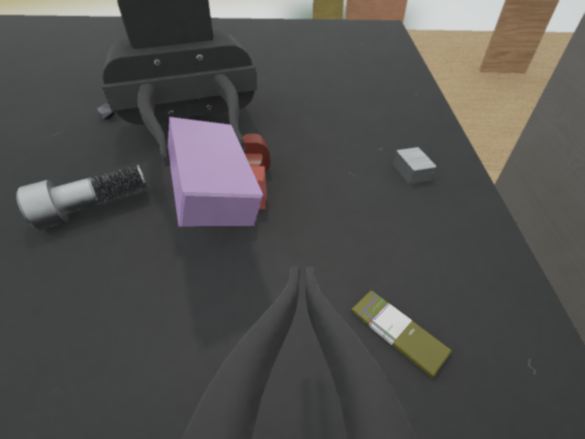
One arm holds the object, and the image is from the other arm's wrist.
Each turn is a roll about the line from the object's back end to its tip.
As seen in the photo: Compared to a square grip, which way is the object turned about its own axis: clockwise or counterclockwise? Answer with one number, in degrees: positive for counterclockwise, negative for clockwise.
-17.9
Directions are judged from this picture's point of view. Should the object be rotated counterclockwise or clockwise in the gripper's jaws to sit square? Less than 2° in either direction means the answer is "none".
counterclockwise
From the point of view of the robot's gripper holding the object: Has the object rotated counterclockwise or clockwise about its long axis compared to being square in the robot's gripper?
counterclockwise
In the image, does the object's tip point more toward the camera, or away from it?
toward
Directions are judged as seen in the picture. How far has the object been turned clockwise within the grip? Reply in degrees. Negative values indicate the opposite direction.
17.9
